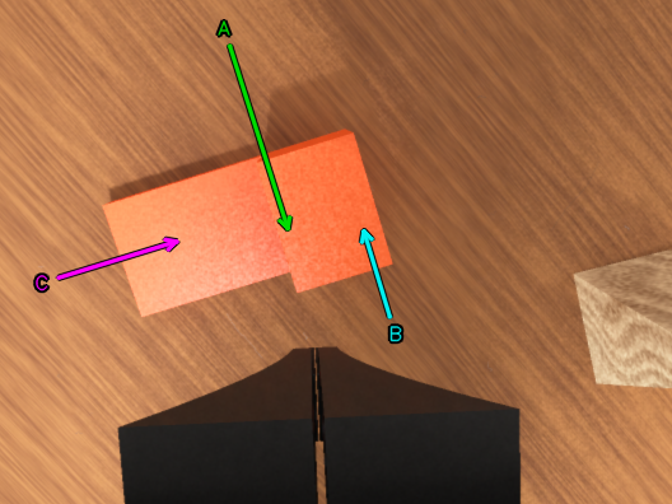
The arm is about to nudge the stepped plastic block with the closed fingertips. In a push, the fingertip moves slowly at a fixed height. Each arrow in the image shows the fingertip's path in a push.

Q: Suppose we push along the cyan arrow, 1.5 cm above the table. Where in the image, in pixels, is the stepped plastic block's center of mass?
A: (282, 215)

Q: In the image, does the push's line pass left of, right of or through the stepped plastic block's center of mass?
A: Right of it

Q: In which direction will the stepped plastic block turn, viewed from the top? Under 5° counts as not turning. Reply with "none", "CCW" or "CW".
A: CCW
